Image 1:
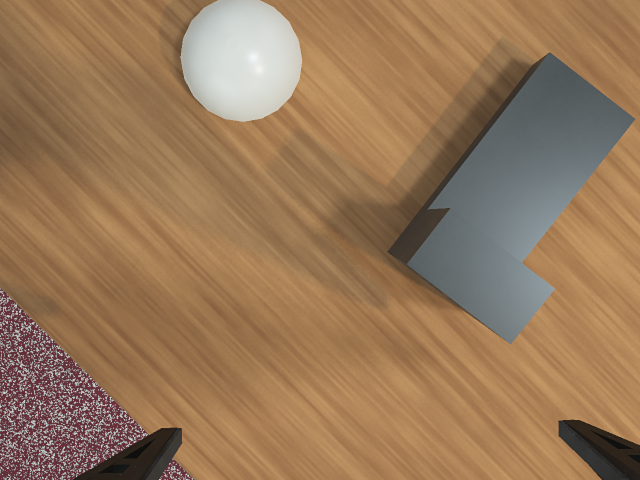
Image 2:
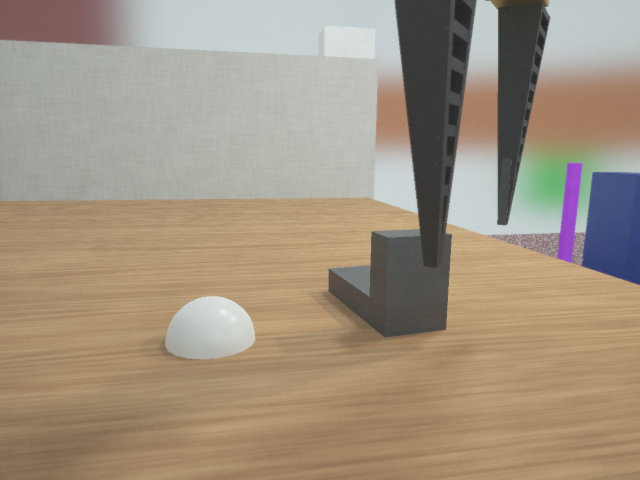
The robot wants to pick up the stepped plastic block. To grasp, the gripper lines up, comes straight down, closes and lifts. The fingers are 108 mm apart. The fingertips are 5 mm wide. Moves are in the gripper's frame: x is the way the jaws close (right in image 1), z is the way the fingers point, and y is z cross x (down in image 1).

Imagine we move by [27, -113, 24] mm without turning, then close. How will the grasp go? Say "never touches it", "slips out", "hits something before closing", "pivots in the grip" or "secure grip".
never touches it

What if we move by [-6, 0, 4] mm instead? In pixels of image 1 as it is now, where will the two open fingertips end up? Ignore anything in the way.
[164, 430] and [530, 423]

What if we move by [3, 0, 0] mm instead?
[193, 435] and [569, 427]

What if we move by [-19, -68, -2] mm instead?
[103, 200] and [489, 190]
